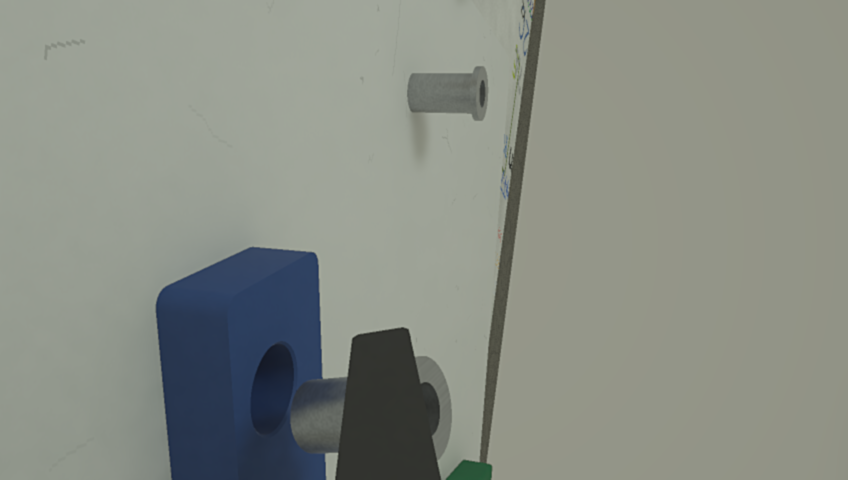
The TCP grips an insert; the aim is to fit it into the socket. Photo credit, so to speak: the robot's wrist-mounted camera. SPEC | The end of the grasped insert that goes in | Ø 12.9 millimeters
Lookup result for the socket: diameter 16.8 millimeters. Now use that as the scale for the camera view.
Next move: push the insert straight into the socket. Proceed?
Not yet. Tilt the insert's tail end 9.8° toward the bottom of the picture and 15.0° further from the camera, pivoting on its leading end. Move the insert 4 mm toward the top of the picture. Then guide it straight in.
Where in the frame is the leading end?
[313, 416]
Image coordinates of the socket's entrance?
[275, 389]
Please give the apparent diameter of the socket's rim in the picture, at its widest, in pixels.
93
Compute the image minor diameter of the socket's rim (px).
41
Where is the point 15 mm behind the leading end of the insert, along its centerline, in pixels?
[383, 411]
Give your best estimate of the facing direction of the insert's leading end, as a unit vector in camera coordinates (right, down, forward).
[-0.87, 0.16, 0.47]
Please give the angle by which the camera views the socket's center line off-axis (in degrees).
63.2
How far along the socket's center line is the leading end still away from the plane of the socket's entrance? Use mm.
9 mm
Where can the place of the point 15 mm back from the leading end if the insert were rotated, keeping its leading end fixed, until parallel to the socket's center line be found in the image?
[392, 428]
